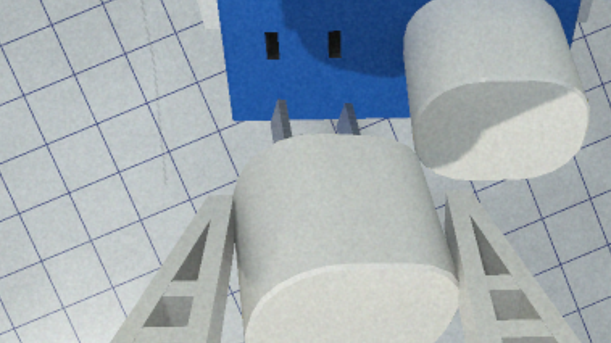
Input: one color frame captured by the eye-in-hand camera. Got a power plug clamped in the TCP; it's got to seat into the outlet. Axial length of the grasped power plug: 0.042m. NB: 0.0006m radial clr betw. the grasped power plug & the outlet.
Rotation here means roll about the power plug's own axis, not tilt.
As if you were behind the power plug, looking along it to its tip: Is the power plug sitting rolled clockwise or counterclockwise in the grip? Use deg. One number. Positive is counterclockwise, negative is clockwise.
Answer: -16
